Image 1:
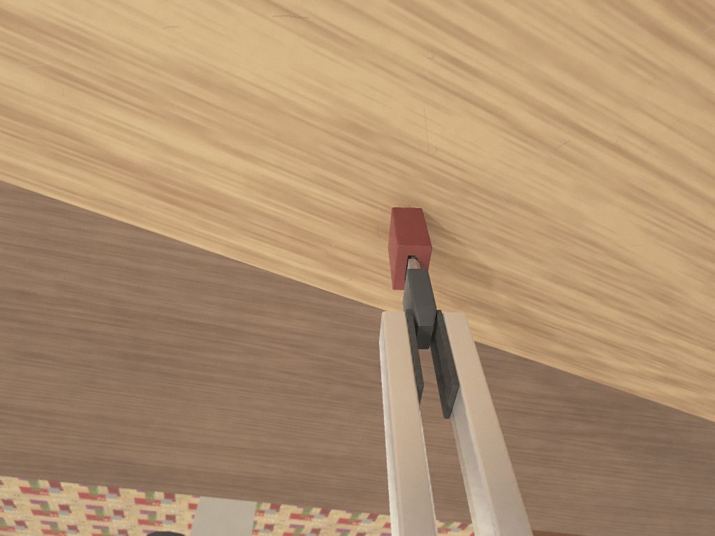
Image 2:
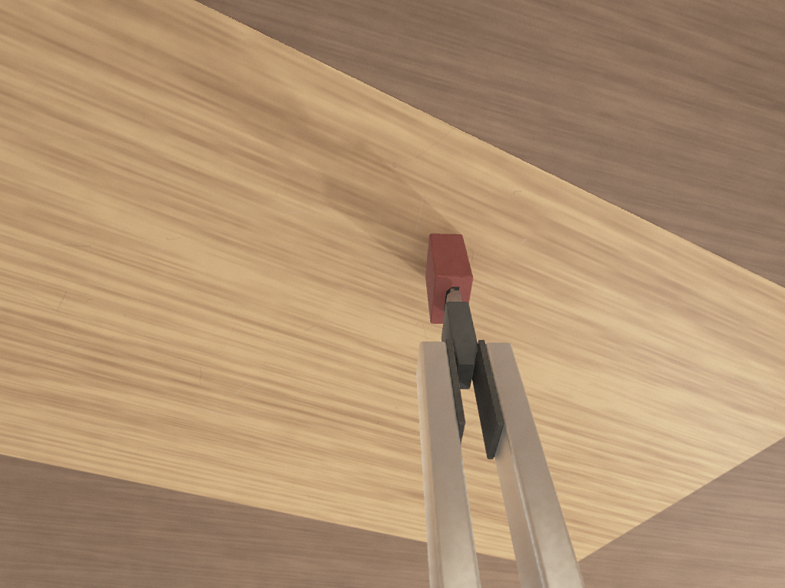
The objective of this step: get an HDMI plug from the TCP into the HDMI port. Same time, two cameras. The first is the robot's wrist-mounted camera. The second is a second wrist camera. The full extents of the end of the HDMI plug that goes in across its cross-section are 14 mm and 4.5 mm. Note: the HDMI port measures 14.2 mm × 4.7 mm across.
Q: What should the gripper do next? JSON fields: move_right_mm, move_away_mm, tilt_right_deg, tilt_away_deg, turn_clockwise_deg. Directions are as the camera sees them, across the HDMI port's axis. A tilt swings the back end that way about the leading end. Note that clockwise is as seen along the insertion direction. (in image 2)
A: {"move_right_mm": 0.0, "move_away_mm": 0.0, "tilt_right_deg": 0, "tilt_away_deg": 0, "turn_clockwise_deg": 0}

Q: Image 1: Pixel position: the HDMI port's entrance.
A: [411, 269]

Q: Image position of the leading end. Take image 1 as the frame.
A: [412, 272]

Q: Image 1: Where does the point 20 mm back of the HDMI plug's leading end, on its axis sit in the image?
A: [418, 305]

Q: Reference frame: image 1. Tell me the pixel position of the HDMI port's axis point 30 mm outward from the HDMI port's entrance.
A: [421, 321]

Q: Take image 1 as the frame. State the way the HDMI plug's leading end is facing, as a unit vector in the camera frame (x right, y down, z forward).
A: [-0.01, -0.61, 0.79]

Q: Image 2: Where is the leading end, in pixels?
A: [451, 304]

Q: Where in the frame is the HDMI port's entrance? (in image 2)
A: [451, 301]

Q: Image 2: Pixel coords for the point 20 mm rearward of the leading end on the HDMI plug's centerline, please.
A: [458, 341]

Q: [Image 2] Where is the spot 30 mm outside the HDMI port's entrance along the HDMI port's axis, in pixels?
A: [461, 358]

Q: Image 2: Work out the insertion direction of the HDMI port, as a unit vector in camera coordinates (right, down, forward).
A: [-0.01, -0.62, 0.79]

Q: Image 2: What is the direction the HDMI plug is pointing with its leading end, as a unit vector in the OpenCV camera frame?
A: [-0.01, -0.62, 0.79]

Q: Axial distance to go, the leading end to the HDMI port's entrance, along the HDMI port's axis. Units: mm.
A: 1.9 mm

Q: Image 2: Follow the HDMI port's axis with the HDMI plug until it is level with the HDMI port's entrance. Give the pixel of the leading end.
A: [451, 301]

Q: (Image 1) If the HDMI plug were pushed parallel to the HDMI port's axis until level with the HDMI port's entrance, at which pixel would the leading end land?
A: [411, 269]
